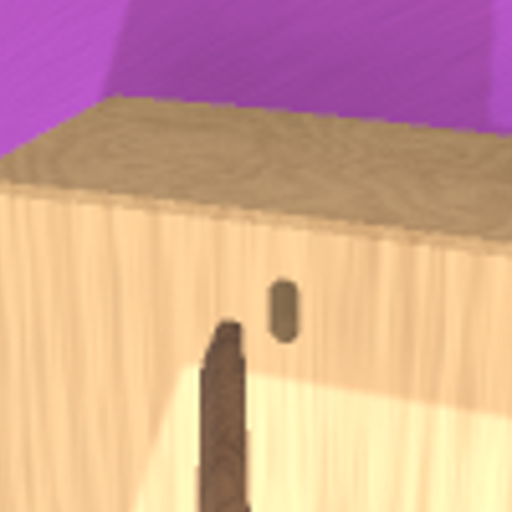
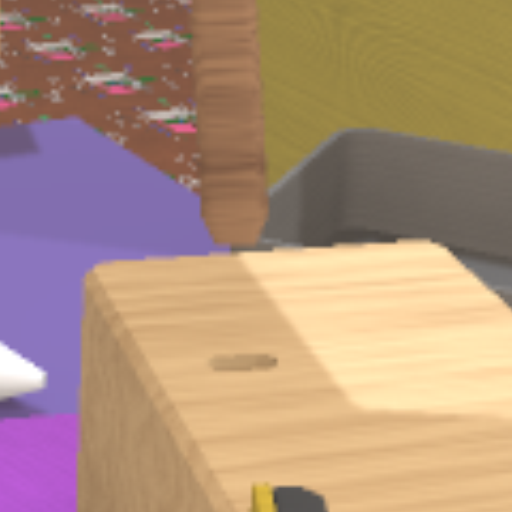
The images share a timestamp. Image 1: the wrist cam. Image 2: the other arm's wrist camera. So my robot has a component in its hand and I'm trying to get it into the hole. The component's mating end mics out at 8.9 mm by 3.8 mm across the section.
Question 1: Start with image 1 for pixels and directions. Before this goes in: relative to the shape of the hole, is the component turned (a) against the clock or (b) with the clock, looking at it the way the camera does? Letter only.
b

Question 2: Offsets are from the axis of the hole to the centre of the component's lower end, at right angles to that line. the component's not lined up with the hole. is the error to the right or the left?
to the left

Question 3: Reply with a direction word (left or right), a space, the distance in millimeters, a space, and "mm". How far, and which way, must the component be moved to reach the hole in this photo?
right 2 mm

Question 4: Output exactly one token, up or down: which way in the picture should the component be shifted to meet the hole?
down

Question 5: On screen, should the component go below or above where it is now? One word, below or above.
below

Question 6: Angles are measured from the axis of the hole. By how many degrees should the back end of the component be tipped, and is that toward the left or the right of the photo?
21°, toward the left.
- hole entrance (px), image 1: [284, 311]
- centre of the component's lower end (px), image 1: [222, 337]
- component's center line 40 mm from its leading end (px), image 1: [222, 478]
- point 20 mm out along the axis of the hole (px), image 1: [235, 363]
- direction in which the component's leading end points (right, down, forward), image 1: [-0.02, -0.47, 0.88]
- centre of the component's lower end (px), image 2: [236, 245]
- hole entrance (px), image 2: [242, 362]
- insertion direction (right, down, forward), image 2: [-0.03, 0.94, 0.35]
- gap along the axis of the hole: 1.9 cm
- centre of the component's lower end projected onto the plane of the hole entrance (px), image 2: [227, 372]
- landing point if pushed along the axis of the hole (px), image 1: [268, 290]
